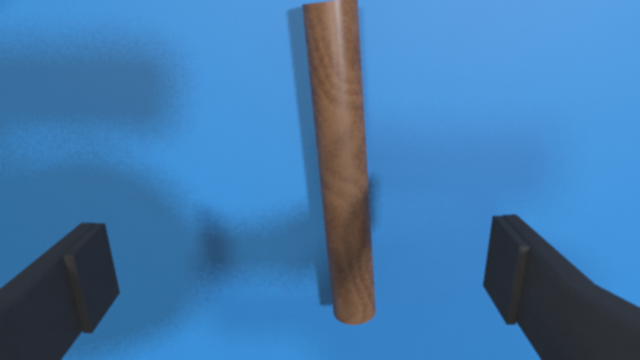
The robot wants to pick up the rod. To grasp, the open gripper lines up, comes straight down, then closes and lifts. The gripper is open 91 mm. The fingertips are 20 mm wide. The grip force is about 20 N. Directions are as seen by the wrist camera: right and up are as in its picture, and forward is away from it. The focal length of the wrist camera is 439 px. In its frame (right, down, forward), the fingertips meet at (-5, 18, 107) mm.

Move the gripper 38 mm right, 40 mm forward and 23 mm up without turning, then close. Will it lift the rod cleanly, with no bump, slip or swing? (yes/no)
yes

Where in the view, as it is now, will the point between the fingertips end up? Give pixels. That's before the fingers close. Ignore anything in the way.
(419, 167)
